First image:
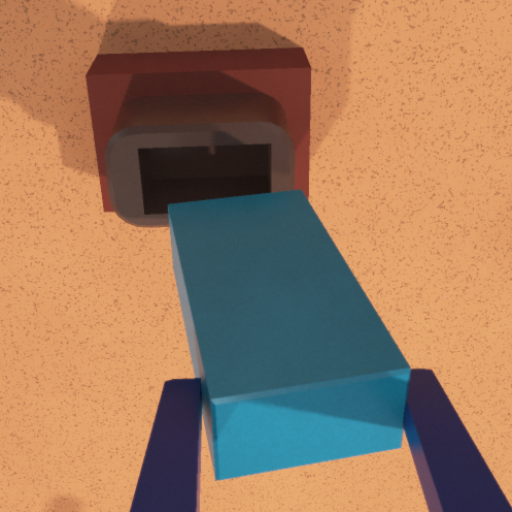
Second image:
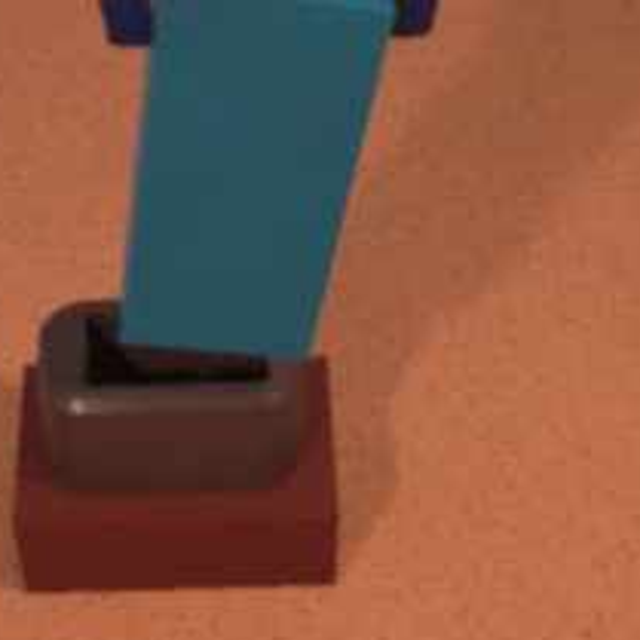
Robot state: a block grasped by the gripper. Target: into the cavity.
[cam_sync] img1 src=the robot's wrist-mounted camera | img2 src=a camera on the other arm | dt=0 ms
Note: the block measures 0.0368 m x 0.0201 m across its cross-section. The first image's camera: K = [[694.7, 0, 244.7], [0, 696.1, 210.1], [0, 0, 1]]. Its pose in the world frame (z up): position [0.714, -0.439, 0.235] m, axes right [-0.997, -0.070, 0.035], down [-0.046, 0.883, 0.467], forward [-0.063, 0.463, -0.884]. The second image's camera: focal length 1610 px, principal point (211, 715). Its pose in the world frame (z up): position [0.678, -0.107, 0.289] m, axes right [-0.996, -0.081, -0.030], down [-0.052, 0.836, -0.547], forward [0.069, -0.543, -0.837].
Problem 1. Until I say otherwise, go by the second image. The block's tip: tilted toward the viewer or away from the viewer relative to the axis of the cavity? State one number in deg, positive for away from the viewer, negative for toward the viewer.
1
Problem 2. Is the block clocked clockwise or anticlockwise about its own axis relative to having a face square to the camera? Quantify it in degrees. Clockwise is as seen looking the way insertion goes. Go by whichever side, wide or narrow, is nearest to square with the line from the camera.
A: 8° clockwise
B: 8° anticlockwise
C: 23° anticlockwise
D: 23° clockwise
B
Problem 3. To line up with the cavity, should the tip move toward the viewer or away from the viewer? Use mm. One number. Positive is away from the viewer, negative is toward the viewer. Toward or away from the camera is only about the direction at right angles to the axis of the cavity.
8
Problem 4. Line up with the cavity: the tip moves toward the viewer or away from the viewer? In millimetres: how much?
8 mm away
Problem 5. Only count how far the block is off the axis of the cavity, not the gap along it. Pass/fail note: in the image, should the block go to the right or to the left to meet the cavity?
To the left
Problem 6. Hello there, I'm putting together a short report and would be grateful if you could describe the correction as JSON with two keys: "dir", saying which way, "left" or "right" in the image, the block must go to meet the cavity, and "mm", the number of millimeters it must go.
{"dir": "left", "mm": 8}
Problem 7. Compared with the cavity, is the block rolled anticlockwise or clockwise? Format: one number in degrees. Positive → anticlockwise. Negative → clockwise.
0
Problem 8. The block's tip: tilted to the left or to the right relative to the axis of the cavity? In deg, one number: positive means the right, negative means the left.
-9
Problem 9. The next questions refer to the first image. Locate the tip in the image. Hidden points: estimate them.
(236, 227)
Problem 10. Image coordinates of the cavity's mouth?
(206, 179)
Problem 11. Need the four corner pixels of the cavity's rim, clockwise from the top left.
(137, 148), (271, 143), (271, 209), (144, 214)
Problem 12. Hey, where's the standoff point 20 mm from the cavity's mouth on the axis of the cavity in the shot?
(205, 212)
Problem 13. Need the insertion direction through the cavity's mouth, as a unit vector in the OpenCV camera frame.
[-0.03, -0.47, 0.88]
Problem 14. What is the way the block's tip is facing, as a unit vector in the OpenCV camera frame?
[-0.20, -0.46, 0.87]
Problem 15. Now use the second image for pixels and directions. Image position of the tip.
(213, 317)
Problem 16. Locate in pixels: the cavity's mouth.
(176, 347)
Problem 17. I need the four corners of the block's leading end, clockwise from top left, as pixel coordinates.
(125, 276), (300, 292), (304, 359), (123, 343)
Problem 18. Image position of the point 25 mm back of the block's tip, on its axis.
(231, 216)
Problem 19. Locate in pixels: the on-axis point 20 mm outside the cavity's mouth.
(171, 272)
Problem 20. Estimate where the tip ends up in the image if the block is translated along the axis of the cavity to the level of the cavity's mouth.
(215, 373)
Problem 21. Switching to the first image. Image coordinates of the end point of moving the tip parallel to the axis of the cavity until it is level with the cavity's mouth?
(234, 202)
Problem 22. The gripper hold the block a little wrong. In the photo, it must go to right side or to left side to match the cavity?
Left side
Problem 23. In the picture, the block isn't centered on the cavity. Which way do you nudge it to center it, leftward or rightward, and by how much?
Leftward, 8 mm
